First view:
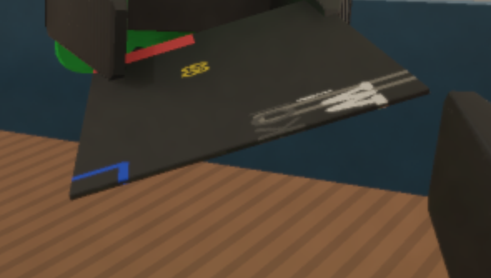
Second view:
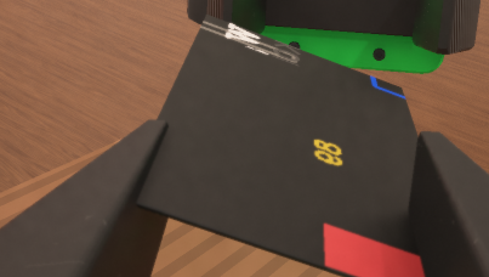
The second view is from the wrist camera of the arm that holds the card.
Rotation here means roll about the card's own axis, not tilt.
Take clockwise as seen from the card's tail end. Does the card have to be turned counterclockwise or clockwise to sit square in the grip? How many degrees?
19° counterclockwise
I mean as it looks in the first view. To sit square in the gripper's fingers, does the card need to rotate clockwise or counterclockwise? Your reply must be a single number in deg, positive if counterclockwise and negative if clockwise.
-19
